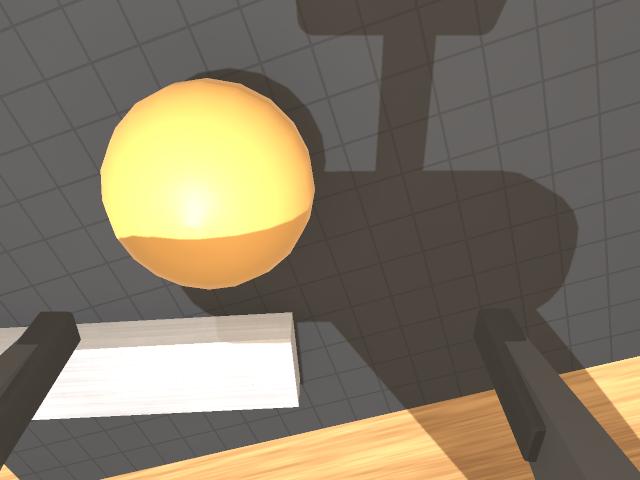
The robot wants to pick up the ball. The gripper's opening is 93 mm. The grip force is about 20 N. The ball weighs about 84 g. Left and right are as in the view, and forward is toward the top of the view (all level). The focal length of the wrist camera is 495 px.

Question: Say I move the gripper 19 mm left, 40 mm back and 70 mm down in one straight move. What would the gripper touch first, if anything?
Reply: Nothing
